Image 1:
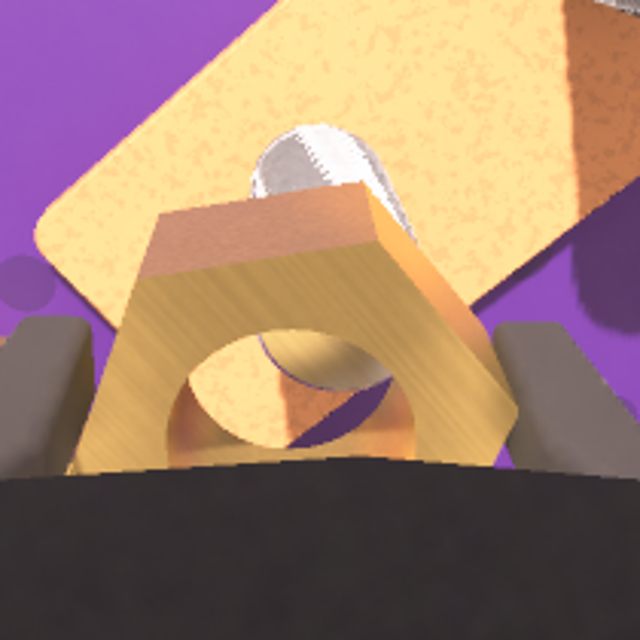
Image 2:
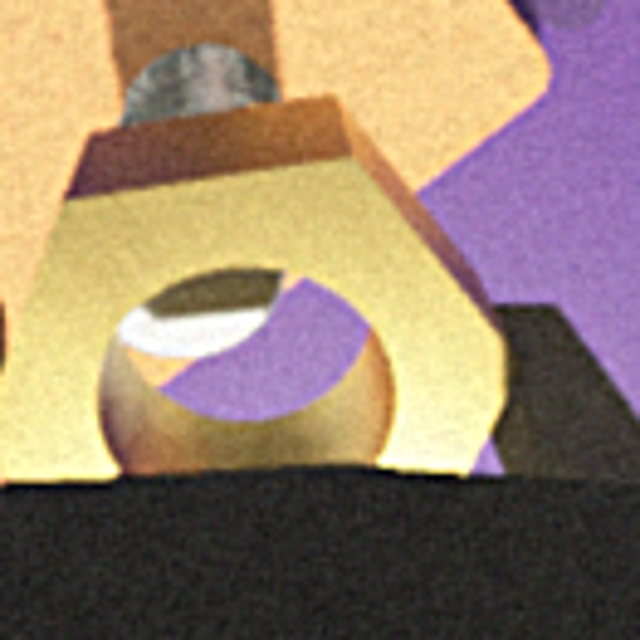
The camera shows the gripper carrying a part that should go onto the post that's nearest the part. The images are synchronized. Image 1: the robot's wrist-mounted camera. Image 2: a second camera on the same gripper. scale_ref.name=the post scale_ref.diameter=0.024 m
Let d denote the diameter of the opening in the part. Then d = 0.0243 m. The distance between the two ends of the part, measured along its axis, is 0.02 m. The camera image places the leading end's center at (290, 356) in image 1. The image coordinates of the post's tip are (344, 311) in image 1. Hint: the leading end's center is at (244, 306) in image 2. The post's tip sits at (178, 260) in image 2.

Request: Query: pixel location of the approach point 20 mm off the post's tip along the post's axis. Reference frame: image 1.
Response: (359, 382)

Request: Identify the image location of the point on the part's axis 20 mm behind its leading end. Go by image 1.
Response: (291, 442)

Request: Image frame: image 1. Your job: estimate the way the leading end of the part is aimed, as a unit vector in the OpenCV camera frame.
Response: [-0.01, -0.38, 0.92]

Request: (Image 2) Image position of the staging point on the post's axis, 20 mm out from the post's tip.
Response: (162, 341)

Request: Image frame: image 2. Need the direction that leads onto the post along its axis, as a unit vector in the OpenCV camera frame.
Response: [0.02, -0.38, 0.92]

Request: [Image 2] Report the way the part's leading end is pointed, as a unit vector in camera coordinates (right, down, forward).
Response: [-0.01, -0.38, 0.92]

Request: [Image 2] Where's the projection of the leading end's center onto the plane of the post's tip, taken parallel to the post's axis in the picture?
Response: (247, 259)

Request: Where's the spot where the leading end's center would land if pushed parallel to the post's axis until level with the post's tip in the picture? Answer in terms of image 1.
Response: (287, 314)

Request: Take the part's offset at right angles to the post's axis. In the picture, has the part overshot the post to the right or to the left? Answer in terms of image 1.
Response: It has overshot to the left.

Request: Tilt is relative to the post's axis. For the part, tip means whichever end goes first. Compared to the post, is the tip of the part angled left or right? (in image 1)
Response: Right.

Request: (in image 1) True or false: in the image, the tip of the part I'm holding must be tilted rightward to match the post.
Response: False

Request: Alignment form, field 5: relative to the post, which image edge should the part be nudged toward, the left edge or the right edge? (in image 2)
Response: Left edge

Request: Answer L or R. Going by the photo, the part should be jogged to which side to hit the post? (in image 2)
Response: L
